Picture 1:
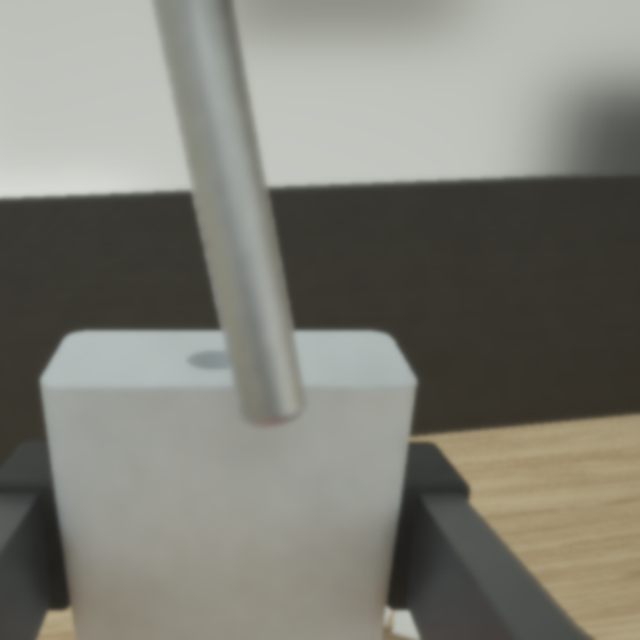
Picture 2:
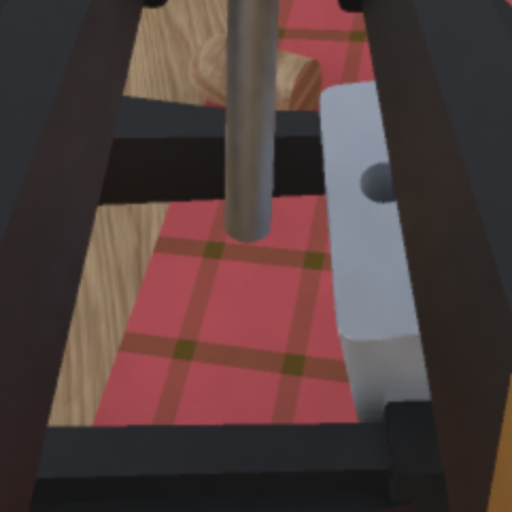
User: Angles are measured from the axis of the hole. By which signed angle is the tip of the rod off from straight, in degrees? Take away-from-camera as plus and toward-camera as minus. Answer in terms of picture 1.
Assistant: -10.8°

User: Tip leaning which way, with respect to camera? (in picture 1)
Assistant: Toward the camera.

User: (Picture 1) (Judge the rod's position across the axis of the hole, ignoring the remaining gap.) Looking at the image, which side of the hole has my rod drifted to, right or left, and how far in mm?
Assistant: Right, 5.3 mm

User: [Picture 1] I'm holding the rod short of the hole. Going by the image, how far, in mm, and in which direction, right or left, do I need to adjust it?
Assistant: 5.3 mm, left

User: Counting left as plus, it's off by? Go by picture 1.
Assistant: -5.3 mm

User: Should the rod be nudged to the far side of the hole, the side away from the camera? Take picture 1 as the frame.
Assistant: Yes

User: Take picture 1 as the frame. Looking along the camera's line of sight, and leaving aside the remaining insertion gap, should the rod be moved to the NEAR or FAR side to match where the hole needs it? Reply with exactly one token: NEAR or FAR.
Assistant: FAR

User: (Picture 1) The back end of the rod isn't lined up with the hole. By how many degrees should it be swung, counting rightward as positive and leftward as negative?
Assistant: +12.4°

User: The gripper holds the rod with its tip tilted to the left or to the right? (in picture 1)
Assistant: The tip is tilted to the right.
